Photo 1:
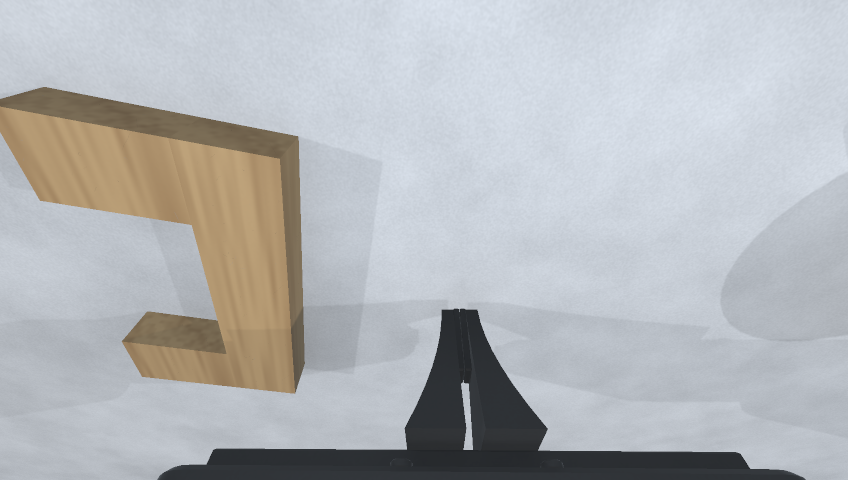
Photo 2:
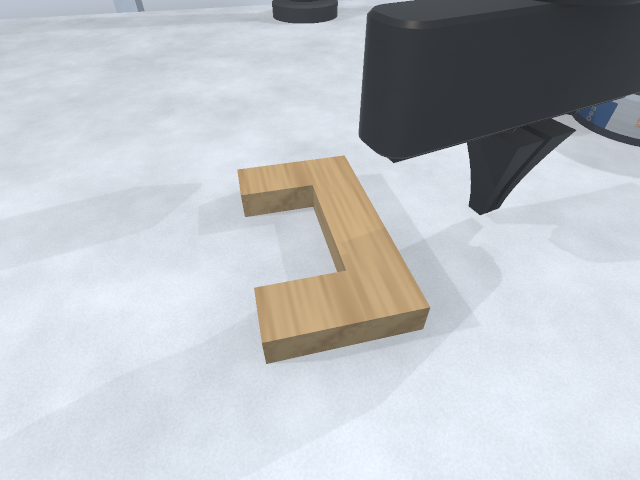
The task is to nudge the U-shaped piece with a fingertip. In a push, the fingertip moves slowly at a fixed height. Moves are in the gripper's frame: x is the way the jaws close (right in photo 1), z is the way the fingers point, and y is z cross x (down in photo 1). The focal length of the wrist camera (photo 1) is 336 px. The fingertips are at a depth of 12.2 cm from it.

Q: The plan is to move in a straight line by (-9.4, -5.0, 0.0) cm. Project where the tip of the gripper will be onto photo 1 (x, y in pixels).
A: (128, 197)

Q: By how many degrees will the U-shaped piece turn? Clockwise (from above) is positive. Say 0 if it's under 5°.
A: -41

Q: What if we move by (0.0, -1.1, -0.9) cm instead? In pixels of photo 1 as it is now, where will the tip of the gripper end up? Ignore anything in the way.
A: (462, 316)

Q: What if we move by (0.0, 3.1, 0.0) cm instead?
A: (455, 363)
